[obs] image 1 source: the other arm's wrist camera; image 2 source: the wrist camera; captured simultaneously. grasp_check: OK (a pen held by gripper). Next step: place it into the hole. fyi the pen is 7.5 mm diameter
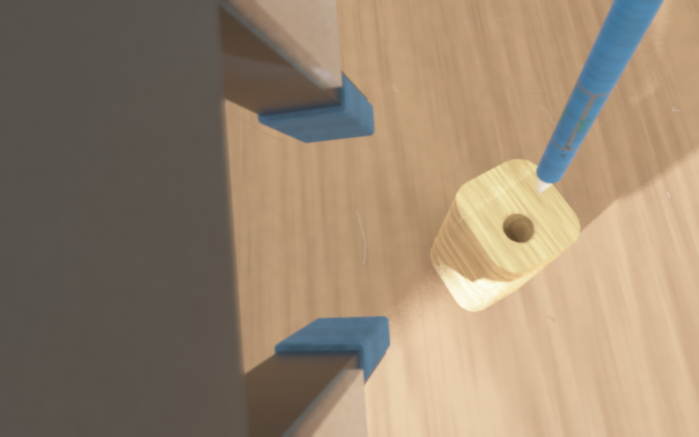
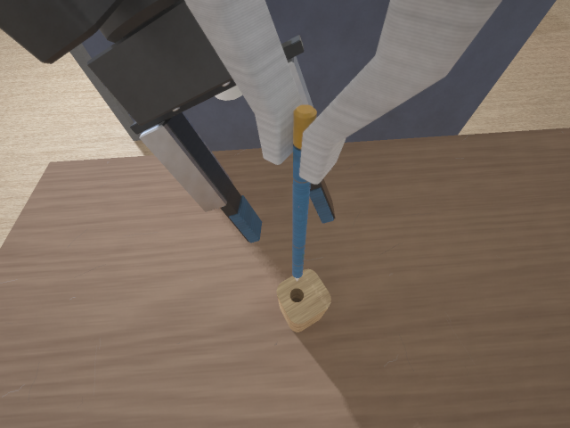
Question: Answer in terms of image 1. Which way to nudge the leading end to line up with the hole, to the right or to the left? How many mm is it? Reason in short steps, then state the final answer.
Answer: Leading end at [538, 192], hole at [519, 227]
Gap along the axis ≈ 29.9 mm
Pushed straight in, it lands at [510, 228]
Its miss has a component of 9.3 px to the left
Scale that way ≈ 2.72 px/mm
Offset = 9.3 / 2.72 = 3.4 mm
Answer: Right, 3.4 mm
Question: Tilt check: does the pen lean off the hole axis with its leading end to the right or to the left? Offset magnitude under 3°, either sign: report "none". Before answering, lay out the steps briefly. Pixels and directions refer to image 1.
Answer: Leading end at [538, 192]
50 mm back along its center line: [589, 94]
If it were straight, that would be at [618, 94]
The difference has a component of 27.8 px to the left
At about 4.5 px/mm, that's 27.8 / 4.5 = 6.2 mm
Its top leans asin(6.2 / 50) = 7° that way, so its leading end points to the right
Answer: Right
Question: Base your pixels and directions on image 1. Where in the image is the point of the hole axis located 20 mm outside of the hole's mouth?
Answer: [538, 204]
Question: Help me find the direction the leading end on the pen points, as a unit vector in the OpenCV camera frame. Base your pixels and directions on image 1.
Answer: [0.12, 0.38, 0.92]
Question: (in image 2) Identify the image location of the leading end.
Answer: [297, 281]
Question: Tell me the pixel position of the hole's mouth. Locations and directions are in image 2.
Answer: [296, 295]
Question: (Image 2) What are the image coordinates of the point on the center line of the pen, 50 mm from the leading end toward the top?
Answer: [298, 246]
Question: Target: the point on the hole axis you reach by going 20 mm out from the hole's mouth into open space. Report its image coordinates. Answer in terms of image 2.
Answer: [297, 288]
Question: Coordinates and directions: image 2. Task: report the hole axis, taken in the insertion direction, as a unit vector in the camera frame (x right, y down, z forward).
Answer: [0.02, 0.52, 0.86]
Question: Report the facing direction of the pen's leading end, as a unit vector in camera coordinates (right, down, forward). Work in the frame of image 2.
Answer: [0.02, 0.62, 0.79]
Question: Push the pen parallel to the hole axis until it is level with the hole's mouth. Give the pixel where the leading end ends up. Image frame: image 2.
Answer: [296, 290]
